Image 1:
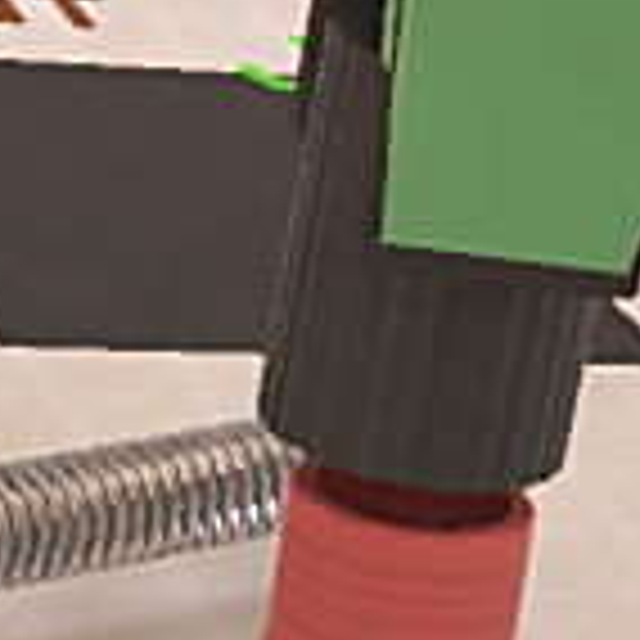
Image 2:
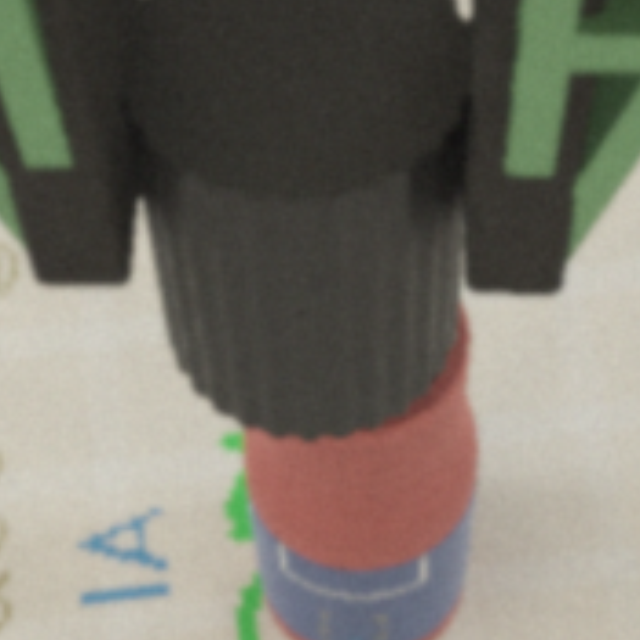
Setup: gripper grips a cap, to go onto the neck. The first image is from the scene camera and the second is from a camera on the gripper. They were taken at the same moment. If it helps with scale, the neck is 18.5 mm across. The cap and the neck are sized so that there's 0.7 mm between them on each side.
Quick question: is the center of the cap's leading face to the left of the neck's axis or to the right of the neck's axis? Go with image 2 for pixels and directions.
Left

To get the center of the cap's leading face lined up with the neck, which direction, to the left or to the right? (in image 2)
Right

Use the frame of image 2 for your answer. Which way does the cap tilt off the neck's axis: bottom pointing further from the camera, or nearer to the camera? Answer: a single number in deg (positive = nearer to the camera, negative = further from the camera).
2.2

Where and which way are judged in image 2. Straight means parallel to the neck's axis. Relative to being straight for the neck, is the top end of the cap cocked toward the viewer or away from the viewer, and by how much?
Away from the viewer, 2.2°

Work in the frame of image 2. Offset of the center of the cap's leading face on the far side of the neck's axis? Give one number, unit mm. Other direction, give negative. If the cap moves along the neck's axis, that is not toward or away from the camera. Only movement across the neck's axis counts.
0.2

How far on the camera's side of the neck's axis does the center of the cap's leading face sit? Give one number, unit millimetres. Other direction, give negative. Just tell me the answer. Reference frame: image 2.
-0.2
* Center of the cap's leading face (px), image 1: (410, 432)
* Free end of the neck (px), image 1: (413, 491)
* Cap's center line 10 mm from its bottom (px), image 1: (435, 306)
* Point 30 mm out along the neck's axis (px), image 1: (474, 103)
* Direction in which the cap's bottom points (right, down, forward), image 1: [-0.20, 0.96, 0.22]
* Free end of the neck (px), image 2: (358, 334)
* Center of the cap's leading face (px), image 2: (312, 314)
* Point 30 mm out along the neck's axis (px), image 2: (352, 103)
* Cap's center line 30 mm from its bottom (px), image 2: (296, 58)
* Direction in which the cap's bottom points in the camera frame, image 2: [0.01, 0.42, 0.91]
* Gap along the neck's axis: 3.2 mm
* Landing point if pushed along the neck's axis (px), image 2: (313, 335)
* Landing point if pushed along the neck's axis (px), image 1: (404, 473)

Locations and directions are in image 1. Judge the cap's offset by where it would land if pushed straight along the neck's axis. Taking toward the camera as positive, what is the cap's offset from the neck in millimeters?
-3.5 mm

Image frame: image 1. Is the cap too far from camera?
Yes
